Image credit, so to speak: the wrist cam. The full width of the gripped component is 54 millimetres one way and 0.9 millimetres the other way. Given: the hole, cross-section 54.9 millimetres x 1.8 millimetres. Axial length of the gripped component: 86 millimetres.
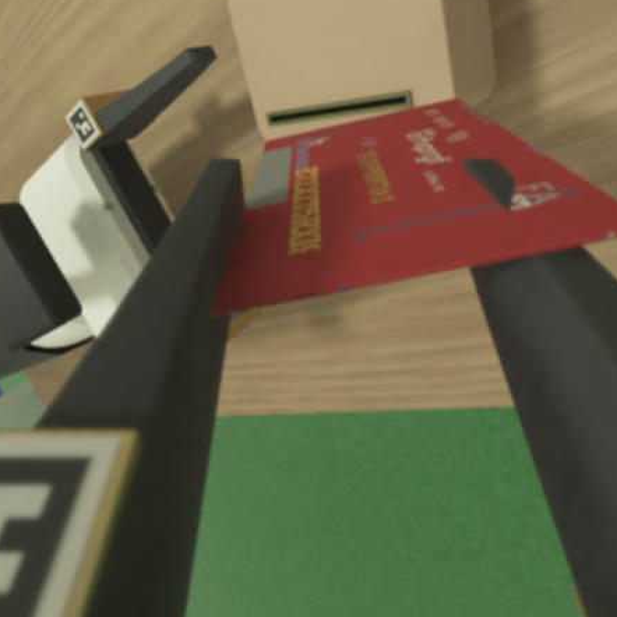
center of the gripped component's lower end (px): (360, 121)
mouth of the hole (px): (331, 110)
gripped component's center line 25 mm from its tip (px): (370, 144)
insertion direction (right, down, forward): [0.55, -0.36, 0.75]

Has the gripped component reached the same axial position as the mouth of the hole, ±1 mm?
no
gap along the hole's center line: 24 mm
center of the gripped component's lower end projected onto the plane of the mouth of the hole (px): (395, 104)

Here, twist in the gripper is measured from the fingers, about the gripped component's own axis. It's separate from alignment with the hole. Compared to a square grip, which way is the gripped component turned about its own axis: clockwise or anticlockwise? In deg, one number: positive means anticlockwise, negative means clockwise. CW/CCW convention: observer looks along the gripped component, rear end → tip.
13

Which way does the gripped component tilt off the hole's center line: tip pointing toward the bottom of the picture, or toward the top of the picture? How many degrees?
12 deg up

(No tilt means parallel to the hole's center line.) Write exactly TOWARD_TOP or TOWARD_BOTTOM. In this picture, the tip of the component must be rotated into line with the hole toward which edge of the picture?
TOWARD_BOTTOM

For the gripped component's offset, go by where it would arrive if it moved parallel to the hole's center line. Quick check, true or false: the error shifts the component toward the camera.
True

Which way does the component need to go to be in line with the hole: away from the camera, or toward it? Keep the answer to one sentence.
It needs to go away from the camera.

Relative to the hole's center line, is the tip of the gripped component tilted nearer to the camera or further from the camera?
further

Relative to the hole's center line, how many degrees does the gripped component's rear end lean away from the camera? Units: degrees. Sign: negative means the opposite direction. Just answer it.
-31
